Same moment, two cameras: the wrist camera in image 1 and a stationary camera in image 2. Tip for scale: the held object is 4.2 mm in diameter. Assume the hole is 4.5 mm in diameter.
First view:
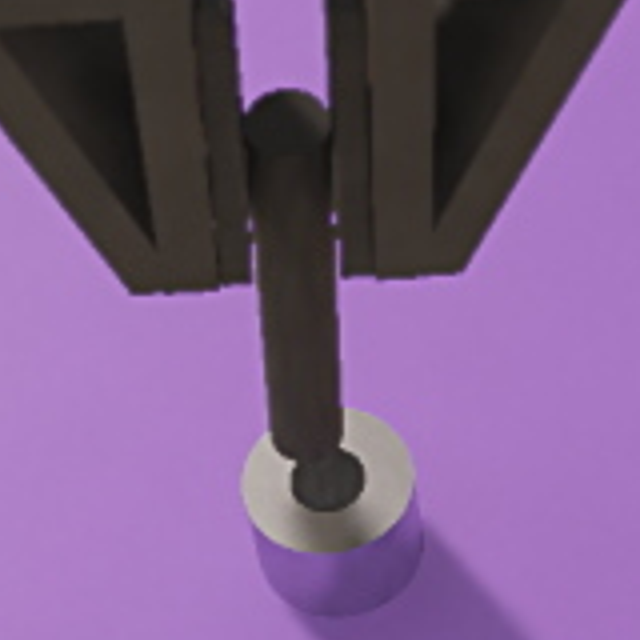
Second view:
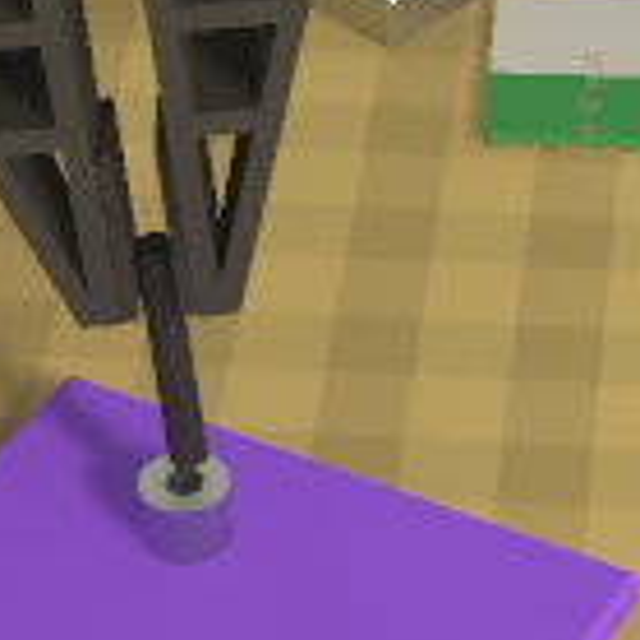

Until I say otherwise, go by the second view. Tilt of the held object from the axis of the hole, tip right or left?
right

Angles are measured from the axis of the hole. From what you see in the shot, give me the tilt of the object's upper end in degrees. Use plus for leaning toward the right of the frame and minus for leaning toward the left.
-4°

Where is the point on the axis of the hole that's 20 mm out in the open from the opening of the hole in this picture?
[173, 334]

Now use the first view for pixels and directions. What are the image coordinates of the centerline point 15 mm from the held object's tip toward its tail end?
[296, 278]

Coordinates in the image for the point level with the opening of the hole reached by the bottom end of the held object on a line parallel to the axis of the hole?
[314, 470]

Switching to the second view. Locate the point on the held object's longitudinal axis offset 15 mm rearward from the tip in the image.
[170, 345]

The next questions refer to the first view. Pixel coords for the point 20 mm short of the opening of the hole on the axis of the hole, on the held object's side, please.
[287, 277]

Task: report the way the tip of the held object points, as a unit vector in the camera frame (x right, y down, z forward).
[0.06, 0.52, 0.85]

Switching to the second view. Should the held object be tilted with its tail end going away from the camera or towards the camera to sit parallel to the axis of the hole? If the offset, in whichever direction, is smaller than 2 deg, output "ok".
ok

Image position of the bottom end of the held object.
[188, 456]

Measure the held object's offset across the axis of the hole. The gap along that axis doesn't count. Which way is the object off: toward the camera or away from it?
Toward the camera, 0.8 mm.

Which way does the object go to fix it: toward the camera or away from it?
Away from the camera, 0.8 mm.

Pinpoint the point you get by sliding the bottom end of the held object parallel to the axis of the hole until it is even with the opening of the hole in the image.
[190, 485]

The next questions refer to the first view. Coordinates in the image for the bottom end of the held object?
[306, 431]

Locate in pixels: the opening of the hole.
[327, 479]

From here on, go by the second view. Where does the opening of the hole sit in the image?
[184, 481]

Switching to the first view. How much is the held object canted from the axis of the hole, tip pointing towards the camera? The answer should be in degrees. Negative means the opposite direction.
-1

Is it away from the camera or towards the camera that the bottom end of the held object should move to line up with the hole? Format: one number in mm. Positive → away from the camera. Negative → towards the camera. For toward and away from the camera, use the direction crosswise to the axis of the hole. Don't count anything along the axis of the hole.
-0.8

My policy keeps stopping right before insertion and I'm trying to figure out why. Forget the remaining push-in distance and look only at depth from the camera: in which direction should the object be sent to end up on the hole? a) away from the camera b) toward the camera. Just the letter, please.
b
